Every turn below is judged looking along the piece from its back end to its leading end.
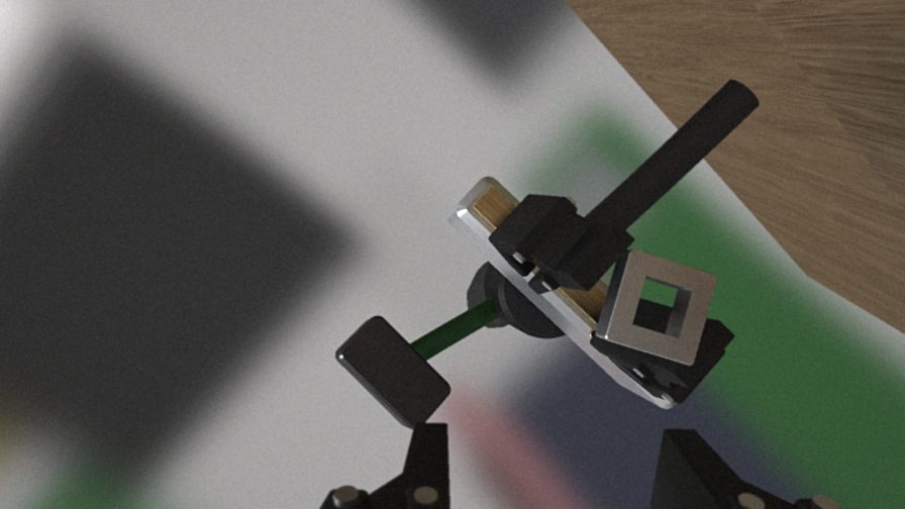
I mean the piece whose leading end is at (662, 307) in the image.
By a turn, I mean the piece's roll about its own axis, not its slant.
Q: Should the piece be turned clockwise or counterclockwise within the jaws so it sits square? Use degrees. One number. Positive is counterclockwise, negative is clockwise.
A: 26

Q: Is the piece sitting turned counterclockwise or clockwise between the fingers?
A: Clockwise
